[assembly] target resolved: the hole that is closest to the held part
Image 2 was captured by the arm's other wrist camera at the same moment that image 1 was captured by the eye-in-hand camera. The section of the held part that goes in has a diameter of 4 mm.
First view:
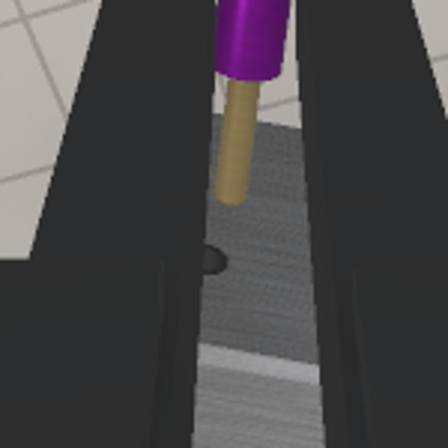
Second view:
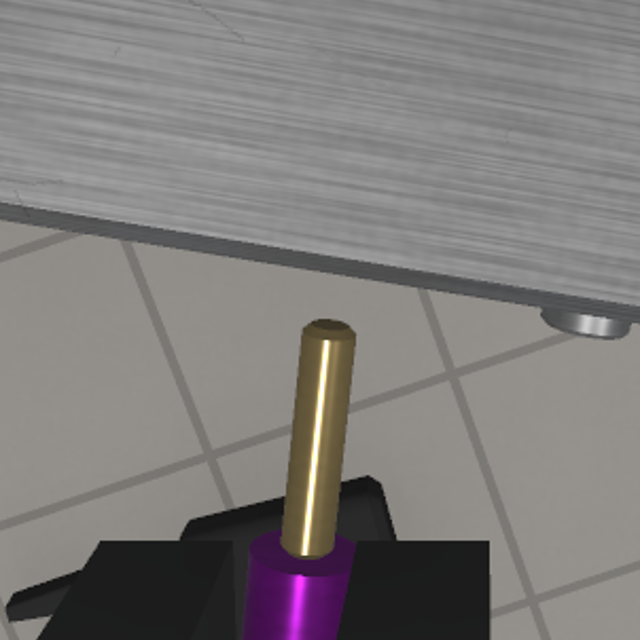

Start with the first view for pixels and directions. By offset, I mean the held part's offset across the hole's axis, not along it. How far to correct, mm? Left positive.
1.8 mm
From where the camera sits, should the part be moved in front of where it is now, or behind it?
in front
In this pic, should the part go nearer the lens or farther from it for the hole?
Nearer
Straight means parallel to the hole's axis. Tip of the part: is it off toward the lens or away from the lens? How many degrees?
Toward the lens, 2°
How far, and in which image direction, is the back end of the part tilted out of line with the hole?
3° to the left
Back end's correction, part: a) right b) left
a
